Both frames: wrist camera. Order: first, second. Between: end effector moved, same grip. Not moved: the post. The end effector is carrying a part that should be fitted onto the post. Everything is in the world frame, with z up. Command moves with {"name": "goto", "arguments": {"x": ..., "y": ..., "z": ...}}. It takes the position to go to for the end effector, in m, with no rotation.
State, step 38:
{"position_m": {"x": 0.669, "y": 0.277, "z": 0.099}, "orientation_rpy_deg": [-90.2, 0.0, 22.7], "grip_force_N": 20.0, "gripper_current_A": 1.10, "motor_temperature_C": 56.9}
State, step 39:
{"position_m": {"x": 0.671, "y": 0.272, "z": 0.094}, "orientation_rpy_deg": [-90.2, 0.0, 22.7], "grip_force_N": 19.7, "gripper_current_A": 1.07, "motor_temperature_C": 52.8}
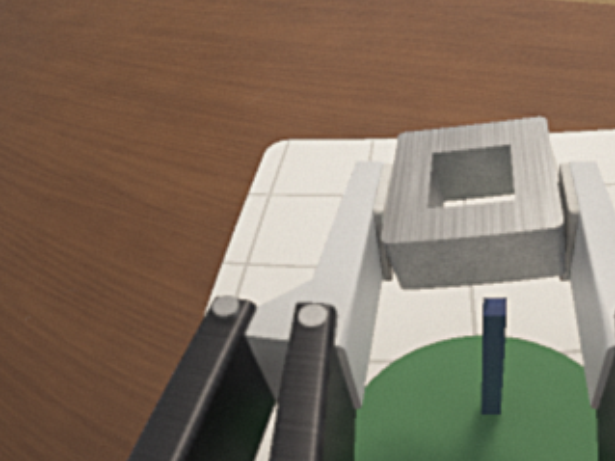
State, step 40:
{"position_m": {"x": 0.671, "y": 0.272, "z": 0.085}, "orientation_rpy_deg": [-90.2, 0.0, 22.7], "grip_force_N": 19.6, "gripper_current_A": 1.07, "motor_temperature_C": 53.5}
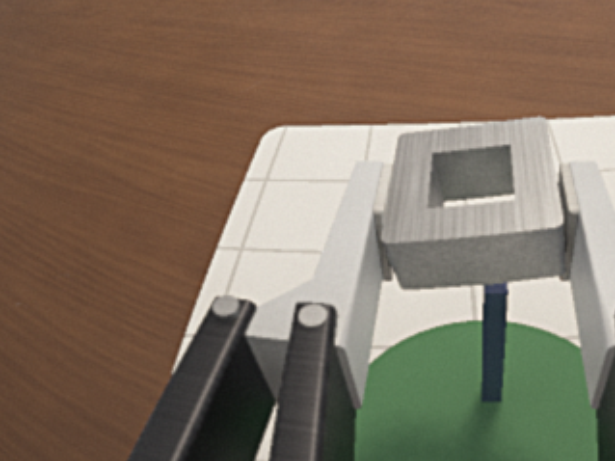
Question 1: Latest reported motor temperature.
53.5 C
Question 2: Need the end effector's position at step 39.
{"x": 0.671, "y": 0.272, "z": 0.094}
